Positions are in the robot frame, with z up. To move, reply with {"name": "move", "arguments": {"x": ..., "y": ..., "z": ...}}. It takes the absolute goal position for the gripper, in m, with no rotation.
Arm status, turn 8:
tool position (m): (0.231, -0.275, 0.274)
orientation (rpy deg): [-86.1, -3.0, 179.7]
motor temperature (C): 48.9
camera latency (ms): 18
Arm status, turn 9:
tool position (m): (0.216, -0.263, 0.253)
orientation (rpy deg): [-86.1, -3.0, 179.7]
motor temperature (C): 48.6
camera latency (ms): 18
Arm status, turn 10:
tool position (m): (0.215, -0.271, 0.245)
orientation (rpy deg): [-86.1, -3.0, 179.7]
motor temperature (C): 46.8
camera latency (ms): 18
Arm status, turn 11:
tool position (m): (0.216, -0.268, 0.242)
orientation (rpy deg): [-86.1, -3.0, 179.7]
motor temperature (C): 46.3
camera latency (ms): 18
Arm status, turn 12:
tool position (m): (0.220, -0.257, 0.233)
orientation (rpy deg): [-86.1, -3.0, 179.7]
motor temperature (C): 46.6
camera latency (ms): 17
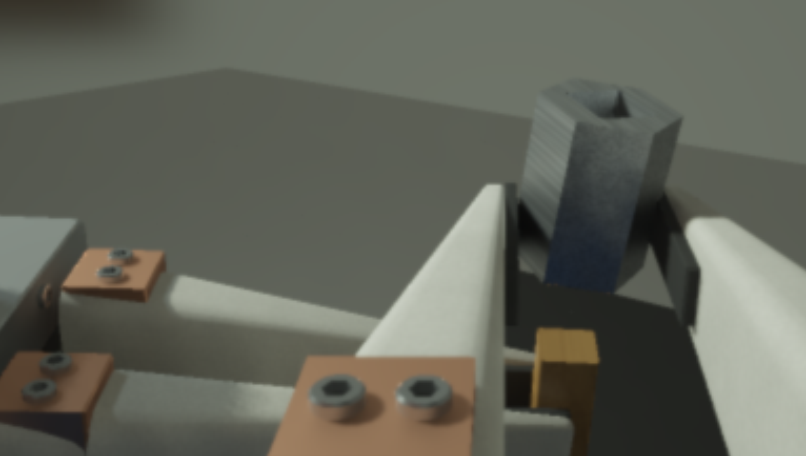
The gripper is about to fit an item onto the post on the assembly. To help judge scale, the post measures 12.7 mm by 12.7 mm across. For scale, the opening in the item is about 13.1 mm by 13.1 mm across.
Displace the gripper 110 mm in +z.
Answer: {"name": "move", "arguments": {"x": 0.220, "y": -0.257, "z": 0.343}}
